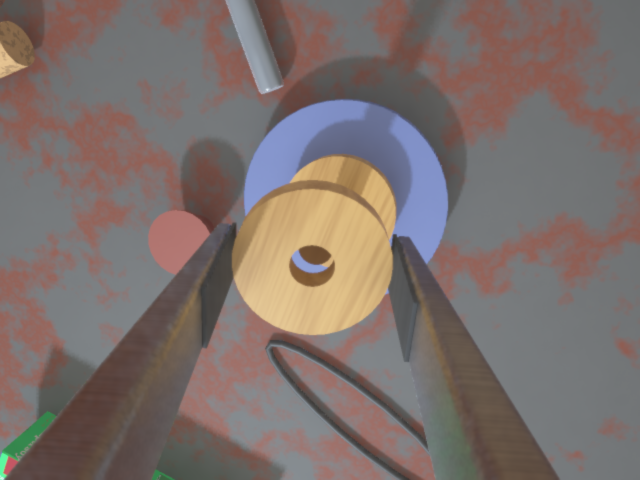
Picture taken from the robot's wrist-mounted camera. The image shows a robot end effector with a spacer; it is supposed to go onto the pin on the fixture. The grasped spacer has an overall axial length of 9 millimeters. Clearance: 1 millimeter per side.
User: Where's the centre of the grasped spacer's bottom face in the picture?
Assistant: (313, 253)

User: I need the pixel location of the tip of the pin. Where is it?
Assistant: (315, 248)

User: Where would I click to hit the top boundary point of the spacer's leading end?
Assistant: (312, 179)

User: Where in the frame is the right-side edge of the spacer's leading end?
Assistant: (389, 252)

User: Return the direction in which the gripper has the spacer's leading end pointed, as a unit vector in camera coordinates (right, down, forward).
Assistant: [0.02, -0.38, 0.92]

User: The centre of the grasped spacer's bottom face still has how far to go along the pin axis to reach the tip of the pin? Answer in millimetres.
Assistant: 6 mm

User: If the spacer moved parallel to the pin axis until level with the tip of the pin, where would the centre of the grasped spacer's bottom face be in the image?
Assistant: (316, 247)

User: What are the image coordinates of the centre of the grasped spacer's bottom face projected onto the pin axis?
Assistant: (311, 253)

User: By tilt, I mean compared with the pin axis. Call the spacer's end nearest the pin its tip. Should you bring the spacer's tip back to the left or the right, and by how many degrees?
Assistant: The right, 9°

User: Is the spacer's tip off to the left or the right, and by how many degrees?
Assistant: The left, 9°

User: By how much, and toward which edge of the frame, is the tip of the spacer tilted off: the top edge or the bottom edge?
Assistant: 6° toward the top edge

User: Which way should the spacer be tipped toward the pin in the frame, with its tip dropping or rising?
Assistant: dropping

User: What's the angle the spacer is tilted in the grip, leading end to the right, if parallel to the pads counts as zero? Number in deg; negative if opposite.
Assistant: 0

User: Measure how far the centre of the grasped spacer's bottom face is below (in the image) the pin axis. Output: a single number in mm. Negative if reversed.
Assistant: 0
